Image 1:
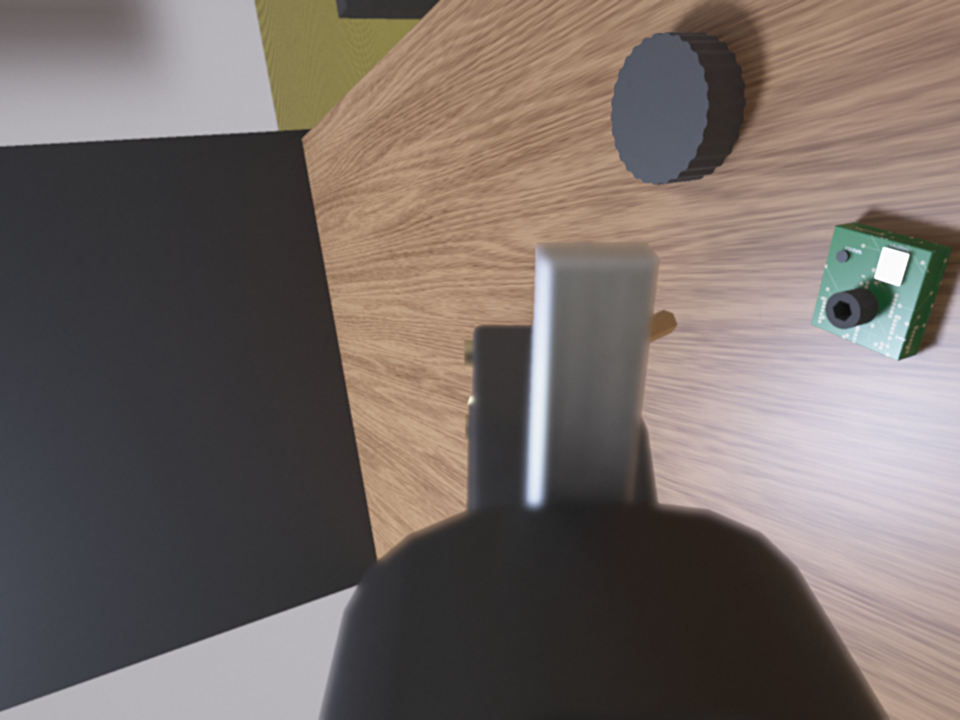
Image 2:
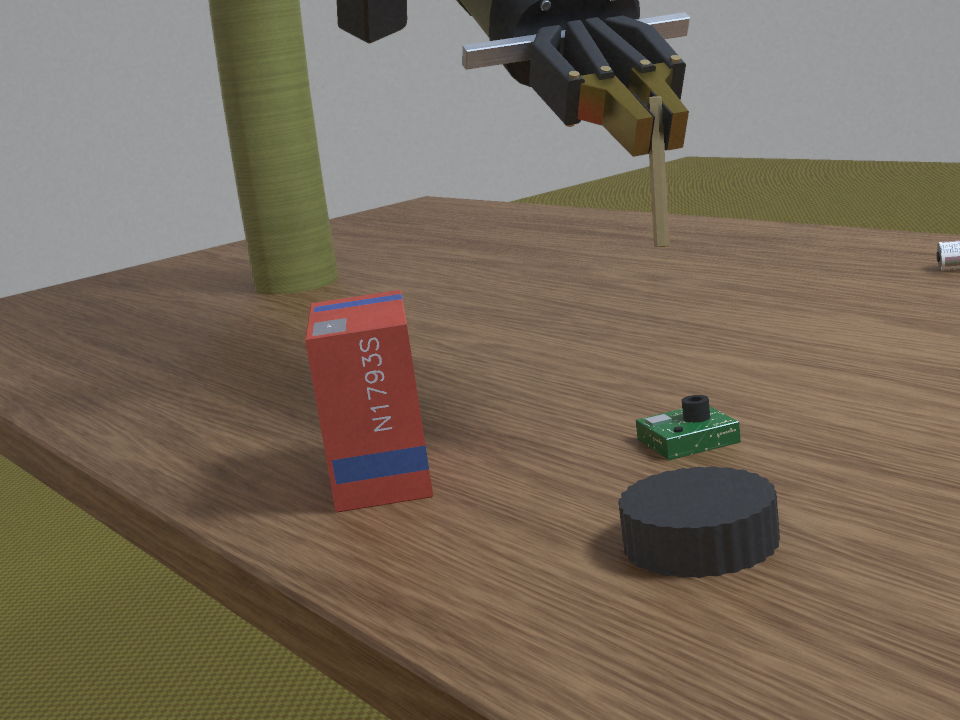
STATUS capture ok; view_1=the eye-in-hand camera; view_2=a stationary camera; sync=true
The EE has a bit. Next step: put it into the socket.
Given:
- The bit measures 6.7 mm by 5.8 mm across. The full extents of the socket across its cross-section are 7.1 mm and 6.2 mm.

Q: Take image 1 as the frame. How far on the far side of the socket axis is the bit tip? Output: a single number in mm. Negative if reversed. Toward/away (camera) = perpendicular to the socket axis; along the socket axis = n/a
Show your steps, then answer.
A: Image 1: tip at (669, 320), socket at (842, 310)
Image 2: tip at (661, 246), socket at (695, 399)
Let g be the gap along the axis, d the offset away from image 1's camera, and s the offset downward in image 1
s ≈ -9.1 mm
In image 1 it looks 40.1 mm out along the axis: 0.6 g + 0.8 d + 0.03 s = 40.1
In image 2 it looks 66.6 mm out along the axis: 0.95 g - 0.17 d + 0.27 s = 66.6
Solving: g = 72.1 mm, d = -3.6 mm
Answer: -3.6
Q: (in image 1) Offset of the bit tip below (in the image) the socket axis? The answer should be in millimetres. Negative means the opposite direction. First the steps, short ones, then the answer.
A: Tip at (669, 320), socket at (842, 310)
Gap along the axis ≈ 72.2 mm
Pushed straight in, it lands at (845, 280)
Its miss has a component of 28.9 px up in the image
Scale that way ≈ 3.16 px/mm
Offset = 28.9 / 3.16 = 9.1 mm
Answer: -9.1
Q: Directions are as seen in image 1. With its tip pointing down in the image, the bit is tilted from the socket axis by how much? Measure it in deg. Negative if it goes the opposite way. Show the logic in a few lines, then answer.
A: Tip at (669, 320)
10 mm back along its center line: (642, 332)
If it were straight, that would be at (639, 327)
The difference has a component of 5.8 px down in the image
At about 3.81 px/mm, that's 5.8 / 3.81 = 1.5 mm
Its back end leans asin(1.5 / 10) = 9° that way, so its tip points up in the image
Answer: -9
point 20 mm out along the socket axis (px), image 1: (799, 321)
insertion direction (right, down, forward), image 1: [0.89, -0.20, 0.42]
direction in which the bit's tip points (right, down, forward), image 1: [0.82, -0.34, 0.46]
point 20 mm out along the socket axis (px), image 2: (691, 356)
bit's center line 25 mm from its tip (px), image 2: (658, 188)
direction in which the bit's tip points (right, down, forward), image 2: [0.07, 0.99, 0.13]
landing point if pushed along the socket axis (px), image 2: (677, 404)
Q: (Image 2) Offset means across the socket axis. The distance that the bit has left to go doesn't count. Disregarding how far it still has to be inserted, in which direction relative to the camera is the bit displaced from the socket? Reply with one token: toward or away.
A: toward
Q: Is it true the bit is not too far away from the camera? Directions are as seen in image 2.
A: Yes
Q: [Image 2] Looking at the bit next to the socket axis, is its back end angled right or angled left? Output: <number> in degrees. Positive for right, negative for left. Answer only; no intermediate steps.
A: +2
